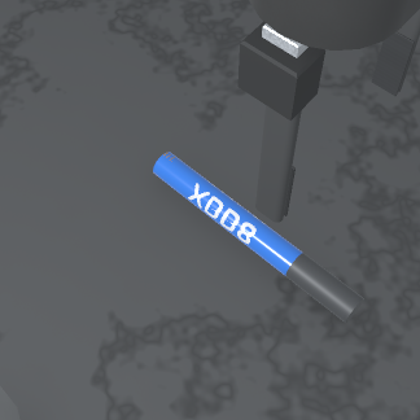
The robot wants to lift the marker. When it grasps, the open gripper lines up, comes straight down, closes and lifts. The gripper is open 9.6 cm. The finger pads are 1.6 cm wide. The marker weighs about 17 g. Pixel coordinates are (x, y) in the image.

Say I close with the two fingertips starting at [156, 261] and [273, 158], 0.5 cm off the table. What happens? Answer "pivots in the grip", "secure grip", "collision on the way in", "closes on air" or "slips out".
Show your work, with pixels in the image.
Way in: clear.
The fingers overlap it by 1.1 cm from their tips.
Width at the pads: 1.6 cm
Once gripped, the pads press on it head-on.
Weight: about 17 g
Center of mass: [253, 232], 2.7 cm horizontally from the middle of where it's gripped
The pads can hold that.
Answer: secure grip
